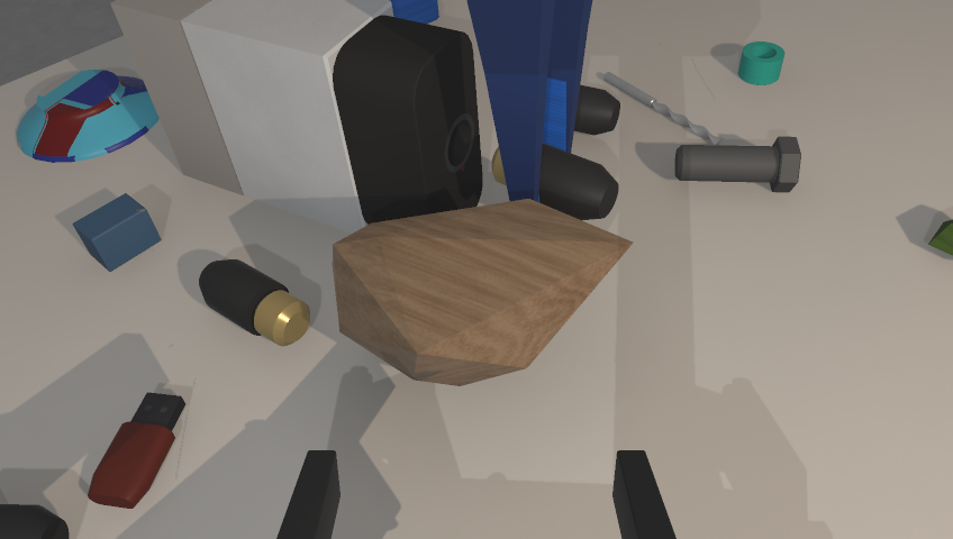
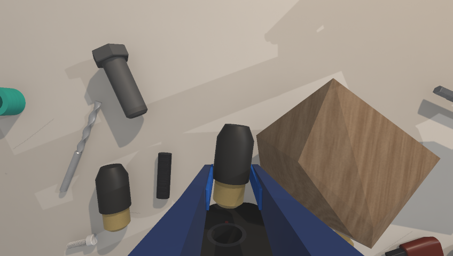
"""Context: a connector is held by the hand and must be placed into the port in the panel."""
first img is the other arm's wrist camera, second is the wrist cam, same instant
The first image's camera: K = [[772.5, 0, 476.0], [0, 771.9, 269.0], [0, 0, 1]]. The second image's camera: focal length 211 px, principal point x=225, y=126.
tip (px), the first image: x=501, y=157
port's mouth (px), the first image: x=459, y=143
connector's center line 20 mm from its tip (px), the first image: x=550, y=177
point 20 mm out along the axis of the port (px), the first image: x=510, y=157
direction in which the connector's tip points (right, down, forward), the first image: [-0.81, -0.39, 0.45]
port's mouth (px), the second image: x=226, y=233
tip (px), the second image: x=227, y=203
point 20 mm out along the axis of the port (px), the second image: x=226, y=198
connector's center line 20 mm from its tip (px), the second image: x=232, y=167
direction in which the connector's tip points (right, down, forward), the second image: [-0.12, 0.99, 0.09]
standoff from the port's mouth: 16.6 mm
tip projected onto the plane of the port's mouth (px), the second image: x=227, y=232
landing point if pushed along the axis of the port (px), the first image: x=459, y=146

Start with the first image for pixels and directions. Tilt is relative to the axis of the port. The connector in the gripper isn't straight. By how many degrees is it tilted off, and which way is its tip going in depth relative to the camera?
6°, tip away from the camera

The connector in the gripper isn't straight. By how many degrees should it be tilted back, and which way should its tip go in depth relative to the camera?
6°, tip toward the camera

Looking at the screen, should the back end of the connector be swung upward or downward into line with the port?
upward

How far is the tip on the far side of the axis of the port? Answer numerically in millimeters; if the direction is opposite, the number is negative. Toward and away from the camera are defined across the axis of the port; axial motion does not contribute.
0.1
